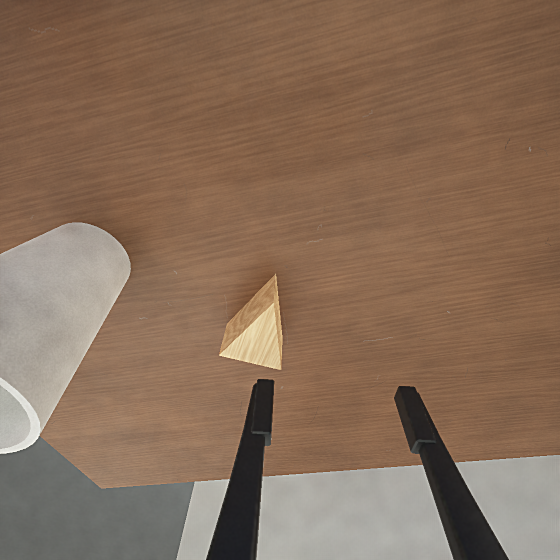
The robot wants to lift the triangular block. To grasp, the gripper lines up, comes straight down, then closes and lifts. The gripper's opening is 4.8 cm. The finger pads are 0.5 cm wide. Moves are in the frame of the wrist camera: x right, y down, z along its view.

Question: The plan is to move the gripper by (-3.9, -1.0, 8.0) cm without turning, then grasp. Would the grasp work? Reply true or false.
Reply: true

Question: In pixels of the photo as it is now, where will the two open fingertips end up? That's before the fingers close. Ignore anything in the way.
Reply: (216, 328) and (289, 331)
